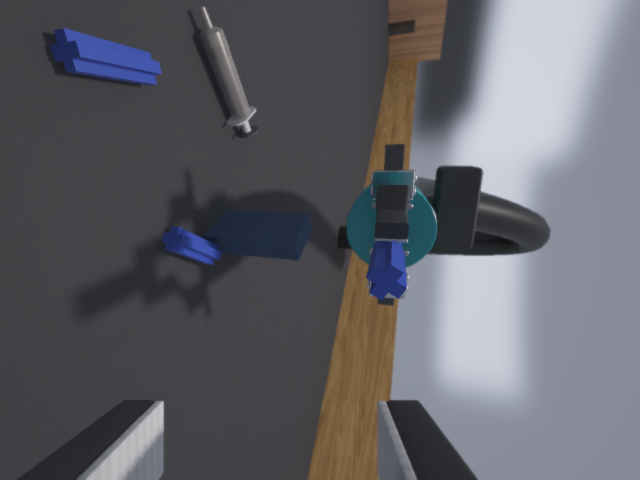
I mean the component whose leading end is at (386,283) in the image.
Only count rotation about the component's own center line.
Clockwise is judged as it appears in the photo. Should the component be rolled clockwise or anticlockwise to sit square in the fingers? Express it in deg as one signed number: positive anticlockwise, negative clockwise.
31
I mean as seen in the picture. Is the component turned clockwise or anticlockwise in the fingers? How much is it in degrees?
31° clockwise
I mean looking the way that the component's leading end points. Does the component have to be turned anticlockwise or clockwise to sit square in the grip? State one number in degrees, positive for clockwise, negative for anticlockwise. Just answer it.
31
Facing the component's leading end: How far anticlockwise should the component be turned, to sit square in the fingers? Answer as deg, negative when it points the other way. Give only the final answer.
31
